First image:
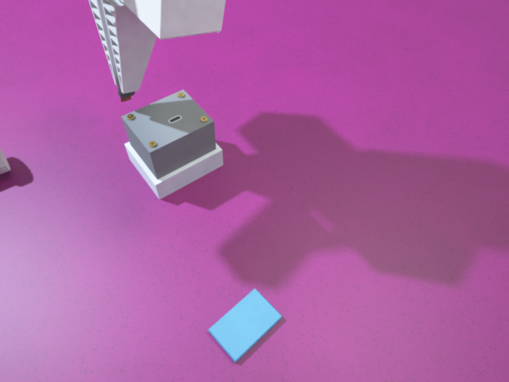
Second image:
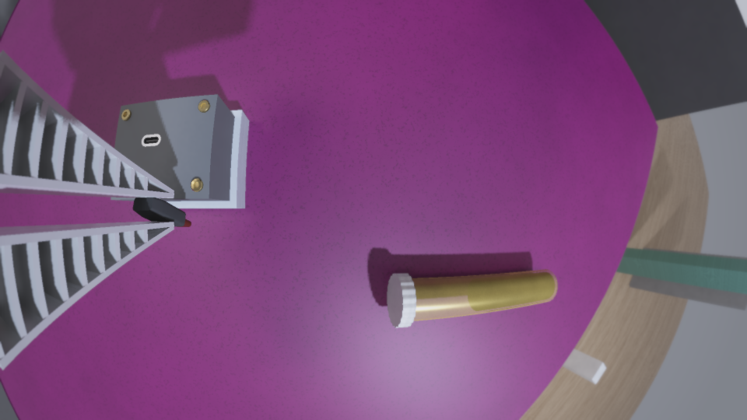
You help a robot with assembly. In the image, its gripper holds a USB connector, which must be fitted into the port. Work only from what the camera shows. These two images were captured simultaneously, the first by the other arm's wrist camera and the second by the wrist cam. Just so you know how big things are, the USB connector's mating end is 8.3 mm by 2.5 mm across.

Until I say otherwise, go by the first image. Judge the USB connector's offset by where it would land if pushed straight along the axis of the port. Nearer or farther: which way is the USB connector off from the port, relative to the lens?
Farther
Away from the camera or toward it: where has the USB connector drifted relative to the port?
Away from it
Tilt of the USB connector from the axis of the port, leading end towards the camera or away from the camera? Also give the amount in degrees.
Away, 13°
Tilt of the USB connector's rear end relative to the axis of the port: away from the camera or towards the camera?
Towards
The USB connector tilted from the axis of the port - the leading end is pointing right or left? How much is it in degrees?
Left, 14°
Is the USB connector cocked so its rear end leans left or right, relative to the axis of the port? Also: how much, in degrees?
Right, 14°
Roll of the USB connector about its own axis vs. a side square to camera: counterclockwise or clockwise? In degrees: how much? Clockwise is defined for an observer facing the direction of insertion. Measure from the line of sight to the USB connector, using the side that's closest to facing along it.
Unclear from this view: somewhere between 18° counterclockwise and 48° counterclockwise. I'd look again from closer, or from another side.
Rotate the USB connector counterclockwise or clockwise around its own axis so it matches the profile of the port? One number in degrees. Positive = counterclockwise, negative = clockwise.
0
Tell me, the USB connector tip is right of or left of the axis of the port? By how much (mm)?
Left, 32.4 mm
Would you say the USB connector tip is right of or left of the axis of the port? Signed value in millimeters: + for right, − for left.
-32.4
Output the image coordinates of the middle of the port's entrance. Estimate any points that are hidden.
[175, 119]
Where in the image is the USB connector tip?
[125, 99]
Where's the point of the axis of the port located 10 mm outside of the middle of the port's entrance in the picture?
[173, 109]
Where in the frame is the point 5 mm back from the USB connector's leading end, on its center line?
[126, 95]
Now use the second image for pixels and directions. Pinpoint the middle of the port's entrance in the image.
[151, 140]
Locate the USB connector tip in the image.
[183, 224]
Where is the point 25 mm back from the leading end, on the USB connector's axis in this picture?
[145, 205]
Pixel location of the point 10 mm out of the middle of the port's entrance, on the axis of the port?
[139, 135]
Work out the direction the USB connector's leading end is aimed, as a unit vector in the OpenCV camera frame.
[-0.05, 0.29, 0.95]
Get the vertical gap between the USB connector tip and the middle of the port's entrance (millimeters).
3.9 mm
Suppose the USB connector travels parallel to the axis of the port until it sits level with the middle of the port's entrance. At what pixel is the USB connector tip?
[187, 223]
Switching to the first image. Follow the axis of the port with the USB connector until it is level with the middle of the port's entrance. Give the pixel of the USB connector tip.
[127, 103]
